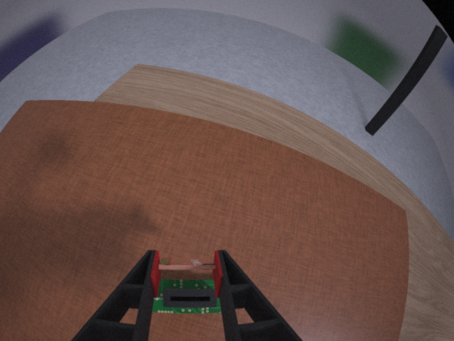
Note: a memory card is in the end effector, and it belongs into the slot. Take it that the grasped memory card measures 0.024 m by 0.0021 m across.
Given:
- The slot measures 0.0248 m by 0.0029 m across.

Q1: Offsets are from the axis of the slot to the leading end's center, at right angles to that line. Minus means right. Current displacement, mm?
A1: 3.6 mm
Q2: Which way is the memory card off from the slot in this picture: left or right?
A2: left
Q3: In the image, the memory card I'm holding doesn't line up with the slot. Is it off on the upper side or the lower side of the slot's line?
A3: upper
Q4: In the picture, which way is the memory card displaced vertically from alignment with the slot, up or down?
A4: Up
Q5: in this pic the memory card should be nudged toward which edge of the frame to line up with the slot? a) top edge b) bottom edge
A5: b
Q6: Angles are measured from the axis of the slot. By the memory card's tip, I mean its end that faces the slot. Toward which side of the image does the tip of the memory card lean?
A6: Left
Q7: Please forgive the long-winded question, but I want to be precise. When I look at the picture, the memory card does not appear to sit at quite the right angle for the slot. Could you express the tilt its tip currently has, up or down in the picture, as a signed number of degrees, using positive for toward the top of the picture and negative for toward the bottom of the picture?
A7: +11°
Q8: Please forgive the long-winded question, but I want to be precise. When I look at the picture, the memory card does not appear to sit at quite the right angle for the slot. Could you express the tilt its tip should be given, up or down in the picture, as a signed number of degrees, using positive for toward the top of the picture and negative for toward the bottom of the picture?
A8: -11°
